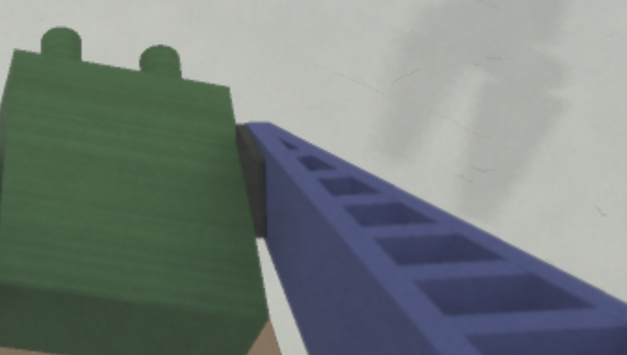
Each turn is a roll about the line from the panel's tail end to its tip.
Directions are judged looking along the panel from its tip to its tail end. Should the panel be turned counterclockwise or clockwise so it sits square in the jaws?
Clockwise

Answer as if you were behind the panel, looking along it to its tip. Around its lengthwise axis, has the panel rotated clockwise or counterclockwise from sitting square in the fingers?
Clockwise
